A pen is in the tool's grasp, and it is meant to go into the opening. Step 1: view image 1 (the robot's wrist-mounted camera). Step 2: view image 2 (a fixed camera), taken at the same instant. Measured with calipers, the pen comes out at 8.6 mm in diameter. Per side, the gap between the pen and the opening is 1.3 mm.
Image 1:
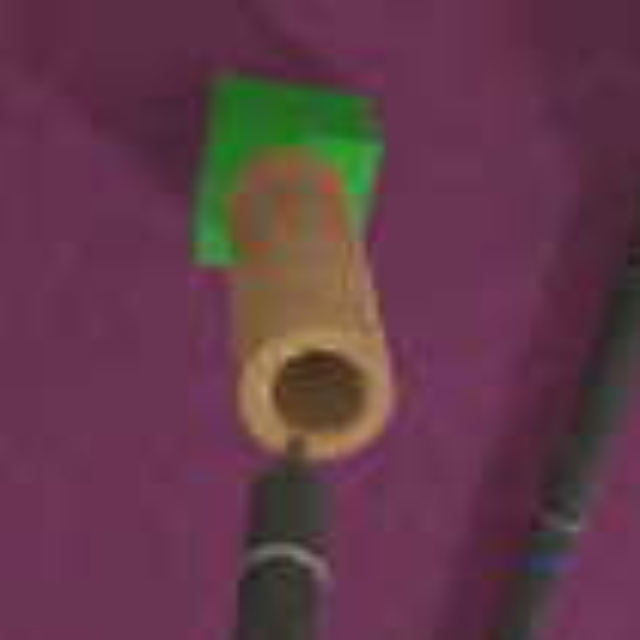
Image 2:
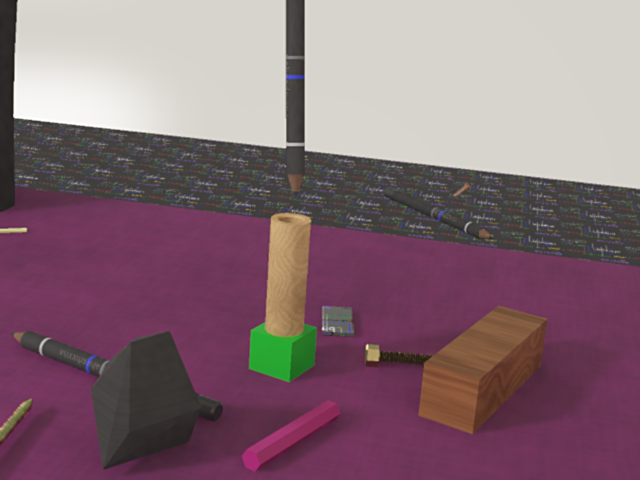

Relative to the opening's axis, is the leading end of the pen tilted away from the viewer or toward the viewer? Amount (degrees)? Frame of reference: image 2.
9 degrees toward
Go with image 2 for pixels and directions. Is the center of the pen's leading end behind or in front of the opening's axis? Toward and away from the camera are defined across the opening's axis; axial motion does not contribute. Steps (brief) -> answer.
Image 2: leading end at [295, 197], opening at [291, 219]
Image 1: leading end at [296, 436], opening at [317, 395]
Let g be the gap along the axis, d the offset away from image 2's camera, and s the offset to the right in image 2
s ≈ 1.4 mm
In image 2 it looks 10.0 mm out along the axis: 0.96 g + 0.29 d = 10.0
In image 1 it looks -2.9 mm across the axis (right is positive): -0.98 d - 0.21 s = -2.9
Solving: g = 9.6 mm, d = 2.7 mm
=> Behind
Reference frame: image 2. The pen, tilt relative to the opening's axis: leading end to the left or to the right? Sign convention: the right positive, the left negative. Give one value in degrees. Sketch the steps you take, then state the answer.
Leading end at [295, 197]
50 mm back along its center line: [295, 85]
If it were straight, that would be at [302, 87]
The difference has a component of 7.0 px to the left
At about 2.27 px/mm, that's 7.0 / 2.27 = 3.1 mm
Its tail end leans asin(3.1 / 50) = 4° that way, so its leading end points to the right
=> 4
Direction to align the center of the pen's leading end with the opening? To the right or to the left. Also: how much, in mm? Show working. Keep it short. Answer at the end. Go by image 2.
Leading end at [295, 197], opening at [291, 219]
Gap along the axis ≈ 9.7 mm
Pushed straight in, it lands at [294, 217]
Its miss has a component of 3.1 px to the right
Scale that way ≈ 2.2 px/mm
Offset = 3.1 / 2.2 = 1.4 mm
=> 1.4 mm left
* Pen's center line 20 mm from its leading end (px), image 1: [284, 555]
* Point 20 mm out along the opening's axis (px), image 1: [330, 489]
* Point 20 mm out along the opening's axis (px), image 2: [293, 176]
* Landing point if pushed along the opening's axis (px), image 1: [291, 392]
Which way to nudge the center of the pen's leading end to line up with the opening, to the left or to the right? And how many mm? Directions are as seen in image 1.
2.9 mm right
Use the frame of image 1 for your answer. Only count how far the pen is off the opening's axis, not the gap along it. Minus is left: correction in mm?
2.9 mm
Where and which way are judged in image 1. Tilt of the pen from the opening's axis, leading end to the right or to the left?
Right
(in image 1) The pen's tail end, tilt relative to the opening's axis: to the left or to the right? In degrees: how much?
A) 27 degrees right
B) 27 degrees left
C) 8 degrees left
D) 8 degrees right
C
